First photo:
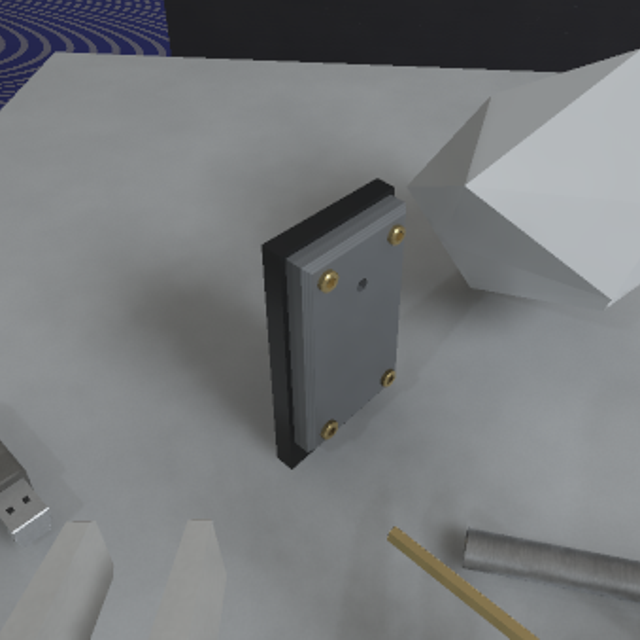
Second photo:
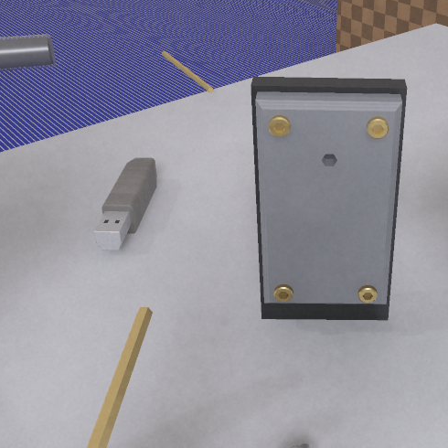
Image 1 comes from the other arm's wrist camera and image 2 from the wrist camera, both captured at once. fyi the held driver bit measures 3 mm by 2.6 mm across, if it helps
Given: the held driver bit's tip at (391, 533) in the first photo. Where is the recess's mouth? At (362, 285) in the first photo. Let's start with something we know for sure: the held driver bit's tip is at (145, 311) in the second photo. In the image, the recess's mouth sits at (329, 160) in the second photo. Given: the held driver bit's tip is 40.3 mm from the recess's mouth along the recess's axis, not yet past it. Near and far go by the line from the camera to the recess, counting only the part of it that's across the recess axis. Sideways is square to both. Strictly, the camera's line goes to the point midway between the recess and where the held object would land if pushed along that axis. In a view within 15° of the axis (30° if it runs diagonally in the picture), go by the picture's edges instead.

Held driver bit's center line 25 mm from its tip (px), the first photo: (508, 626)
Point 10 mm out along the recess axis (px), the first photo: (394, 305)
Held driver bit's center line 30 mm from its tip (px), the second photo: (99, 440)
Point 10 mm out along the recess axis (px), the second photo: (329, 181)
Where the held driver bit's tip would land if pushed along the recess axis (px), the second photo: (184, 200)
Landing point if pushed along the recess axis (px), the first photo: (244, 411)
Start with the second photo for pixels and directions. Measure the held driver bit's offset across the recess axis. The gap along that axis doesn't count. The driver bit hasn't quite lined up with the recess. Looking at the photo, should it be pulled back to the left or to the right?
It should be pulled back to the right.
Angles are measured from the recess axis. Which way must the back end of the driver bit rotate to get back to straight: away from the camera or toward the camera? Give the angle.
Away from the camera, 1.6°
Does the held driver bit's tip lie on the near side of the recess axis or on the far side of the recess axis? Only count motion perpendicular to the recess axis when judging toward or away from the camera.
Far side
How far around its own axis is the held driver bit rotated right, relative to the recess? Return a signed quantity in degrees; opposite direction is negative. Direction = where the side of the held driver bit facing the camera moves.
-1.6
